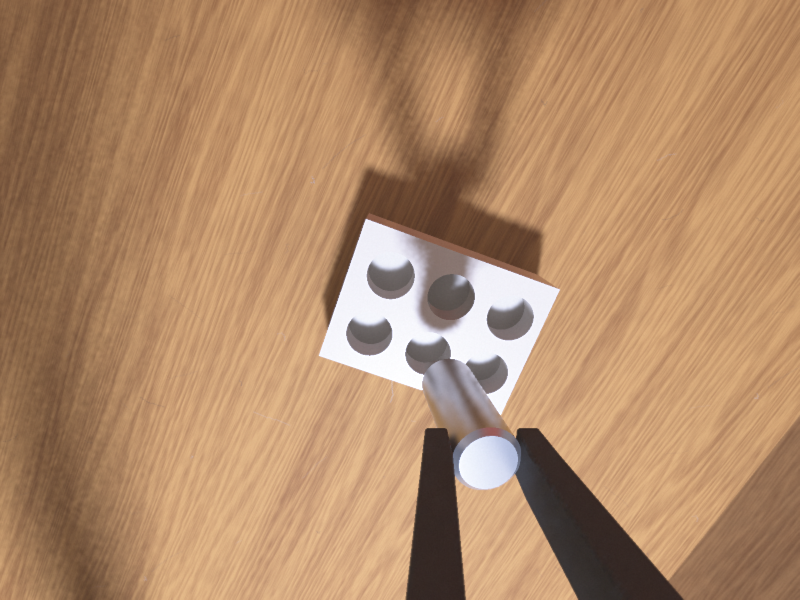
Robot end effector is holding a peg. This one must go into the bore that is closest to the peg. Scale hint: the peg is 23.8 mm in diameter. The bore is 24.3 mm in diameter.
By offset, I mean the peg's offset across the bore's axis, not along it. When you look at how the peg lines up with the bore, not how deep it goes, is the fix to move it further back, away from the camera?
No
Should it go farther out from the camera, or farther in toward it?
Farther in toward the camera, 1.7 mm.
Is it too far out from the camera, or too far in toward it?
Too far out from the camera, 1.7 mm.
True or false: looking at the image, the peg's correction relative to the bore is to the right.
False
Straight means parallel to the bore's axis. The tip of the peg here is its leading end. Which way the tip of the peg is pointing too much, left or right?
It points too much to the left.
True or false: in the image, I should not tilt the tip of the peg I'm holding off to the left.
True
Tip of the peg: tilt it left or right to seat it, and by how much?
Right by 6°
